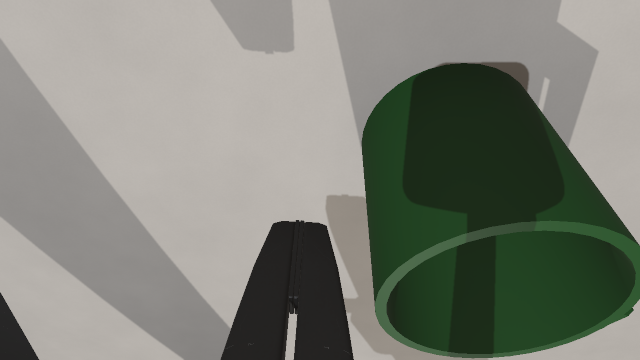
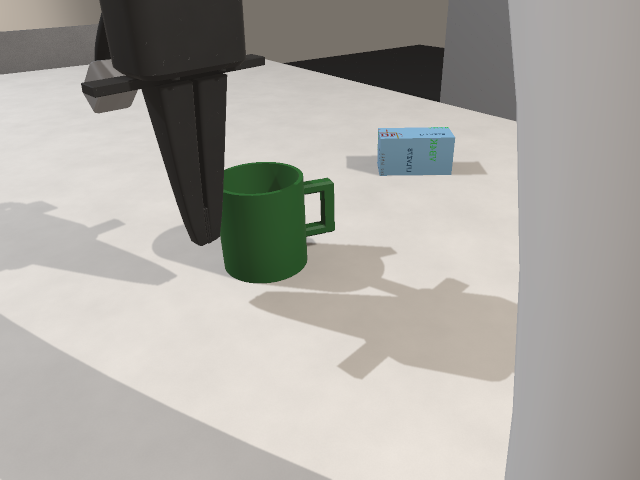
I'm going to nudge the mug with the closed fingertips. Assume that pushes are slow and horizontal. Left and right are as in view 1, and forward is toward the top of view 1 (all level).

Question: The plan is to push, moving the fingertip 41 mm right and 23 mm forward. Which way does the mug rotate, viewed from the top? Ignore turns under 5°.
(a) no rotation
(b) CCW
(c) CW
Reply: c

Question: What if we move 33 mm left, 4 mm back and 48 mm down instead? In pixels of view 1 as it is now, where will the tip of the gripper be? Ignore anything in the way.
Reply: [237, 154]

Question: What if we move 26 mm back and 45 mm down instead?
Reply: [308, 194]
